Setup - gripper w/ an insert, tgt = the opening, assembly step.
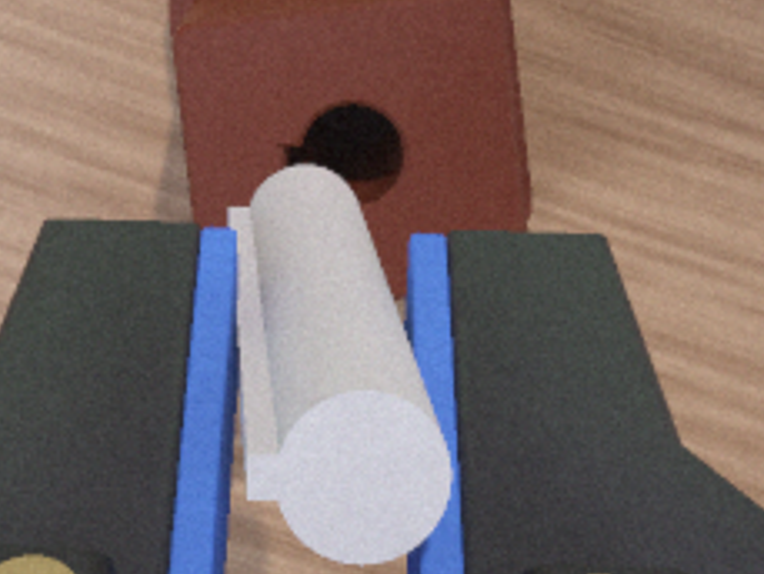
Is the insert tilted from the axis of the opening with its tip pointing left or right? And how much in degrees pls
left, 5°
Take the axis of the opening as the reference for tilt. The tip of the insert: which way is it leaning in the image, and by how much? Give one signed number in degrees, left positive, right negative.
5°
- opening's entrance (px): [352, 156]
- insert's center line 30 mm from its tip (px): [346, 402]
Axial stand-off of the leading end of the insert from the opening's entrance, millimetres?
Can't tell exactly from nearly end-on: probably 7 to 21 mm. A look from the side would help.
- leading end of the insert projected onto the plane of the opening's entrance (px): [307, 160]
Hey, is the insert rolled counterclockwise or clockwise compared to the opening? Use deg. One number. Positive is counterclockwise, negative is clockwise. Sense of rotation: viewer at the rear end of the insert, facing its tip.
-8
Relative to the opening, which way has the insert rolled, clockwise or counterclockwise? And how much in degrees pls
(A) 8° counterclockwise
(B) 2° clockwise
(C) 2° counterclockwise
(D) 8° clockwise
D
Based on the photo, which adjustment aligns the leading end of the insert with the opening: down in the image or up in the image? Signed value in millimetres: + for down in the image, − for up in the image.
0
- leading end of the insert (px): [304, 221]
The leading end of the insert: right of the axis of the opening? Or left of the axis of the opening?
left
